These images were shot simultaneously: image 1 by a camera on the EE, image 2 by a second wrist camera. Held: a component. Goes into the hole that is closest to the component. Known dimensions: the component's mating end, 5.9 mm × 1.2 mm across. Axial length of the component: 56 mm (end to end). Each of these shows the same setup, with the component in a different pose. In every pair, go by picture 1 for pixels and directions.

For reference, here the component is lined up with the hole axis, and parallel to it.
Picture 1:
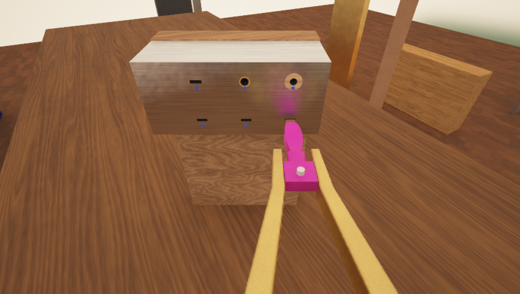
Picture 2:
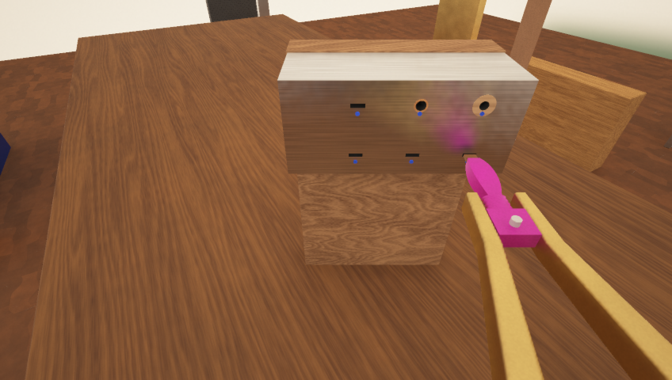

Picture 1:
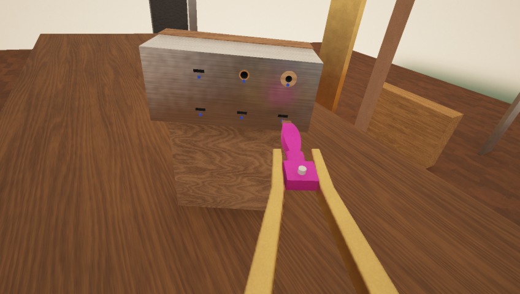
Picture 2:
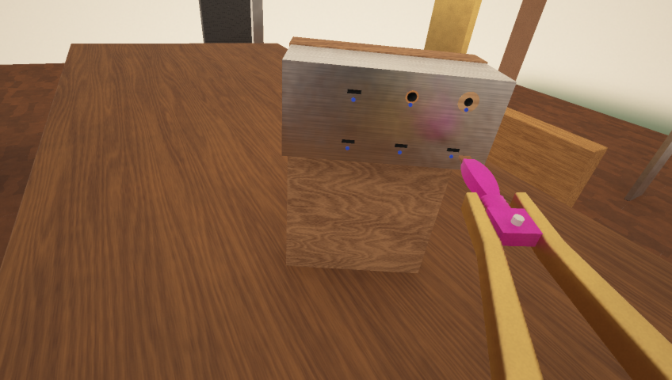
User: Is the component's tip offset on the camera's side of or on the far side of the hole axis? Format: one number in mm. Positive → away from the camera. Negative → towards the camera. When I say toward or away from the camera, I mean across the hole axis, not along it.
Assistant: -2.4

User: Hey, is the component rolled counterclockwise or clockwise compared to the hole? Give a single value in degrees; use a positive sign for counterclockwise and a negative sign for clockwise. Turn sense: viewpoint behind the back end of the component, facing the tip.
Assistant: 0

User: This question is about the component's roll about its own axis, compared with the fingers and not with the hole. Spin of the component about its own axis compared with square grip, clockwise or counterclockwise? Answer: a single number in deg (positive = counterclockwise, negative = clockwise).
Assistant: -5

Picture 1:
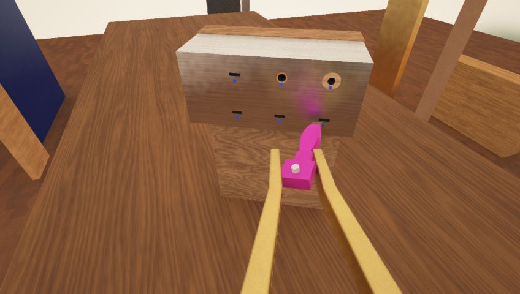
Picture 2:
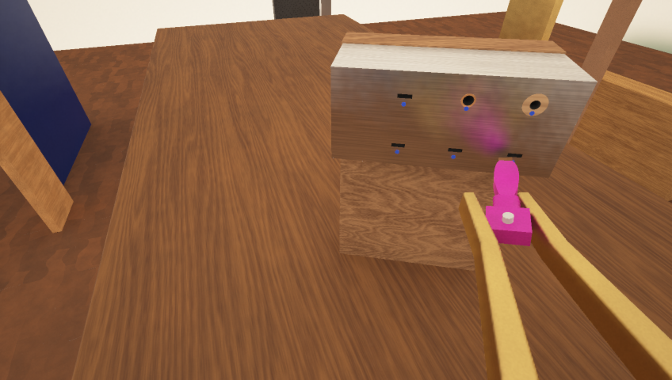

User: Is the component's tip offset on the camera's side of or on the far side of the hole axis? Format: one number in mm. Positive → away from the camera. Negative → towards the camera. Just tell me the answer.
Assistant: 1.1

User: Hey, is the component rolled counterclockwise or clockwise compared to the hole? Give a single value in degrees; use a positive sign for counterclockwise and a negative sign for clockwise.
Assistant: 13

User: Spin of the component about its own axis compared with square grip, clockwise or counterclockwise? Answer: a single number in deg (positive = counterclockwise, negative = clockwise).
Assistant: 13

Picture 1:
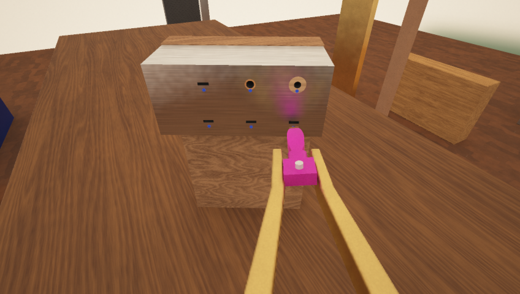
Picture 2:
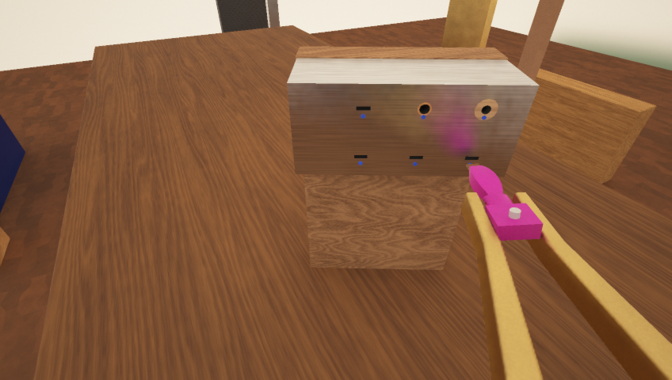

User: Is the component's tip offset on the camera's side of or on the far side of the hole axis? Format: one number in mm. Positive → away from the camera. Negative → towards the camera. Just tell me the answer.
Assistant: 2.0

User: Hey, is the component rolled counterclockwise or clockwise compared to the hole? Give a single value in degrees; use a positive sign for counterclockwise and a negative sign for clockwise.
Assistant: 7

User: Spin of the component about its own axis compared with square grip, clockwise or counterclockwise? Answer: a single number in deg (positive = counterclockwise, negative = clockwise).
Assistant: 6

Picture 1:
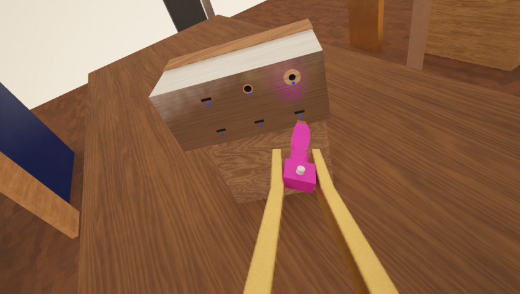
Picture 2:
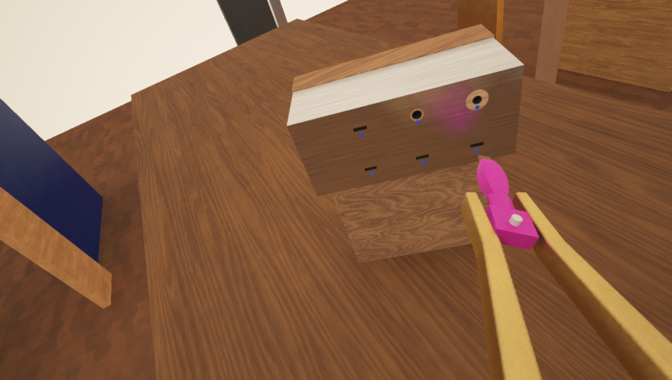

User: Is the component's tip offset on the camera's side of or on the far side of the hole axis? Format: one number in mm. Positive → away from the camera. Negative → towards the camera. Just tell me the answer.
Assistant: -0.2

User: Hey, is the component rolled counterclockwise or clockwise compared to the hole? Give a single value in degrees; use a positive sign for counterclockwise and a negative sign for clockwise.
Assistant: -23

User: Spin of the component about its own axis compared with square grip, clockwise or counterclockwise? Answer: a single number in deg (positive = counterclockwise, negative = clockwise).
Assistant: -8

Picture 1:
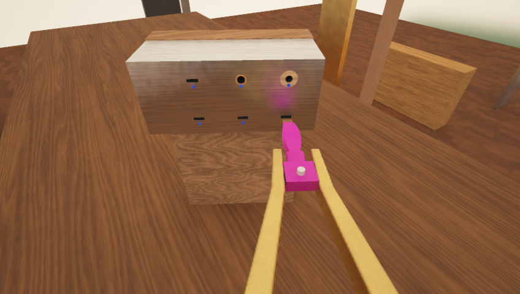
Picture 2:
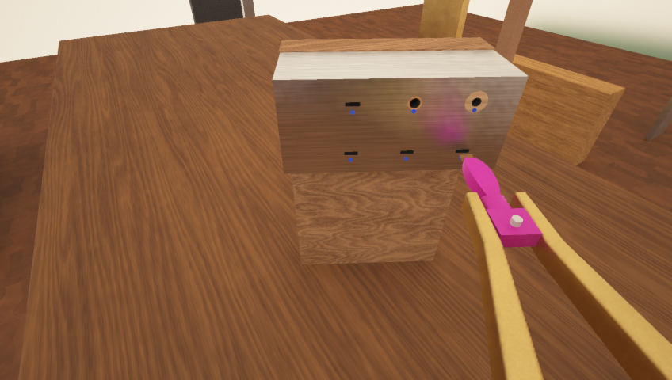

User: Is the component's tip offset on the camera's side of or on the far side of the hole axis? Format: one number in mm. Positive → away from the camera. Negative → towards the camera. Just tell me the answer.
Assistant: 0.2

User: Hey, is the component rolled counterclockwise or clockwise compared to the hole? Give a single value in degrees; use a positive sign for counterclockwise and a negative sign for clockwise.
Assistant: 0

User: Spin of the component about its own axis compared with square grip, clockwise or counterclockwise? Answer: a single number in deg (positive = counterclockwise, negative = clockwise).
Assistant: 0
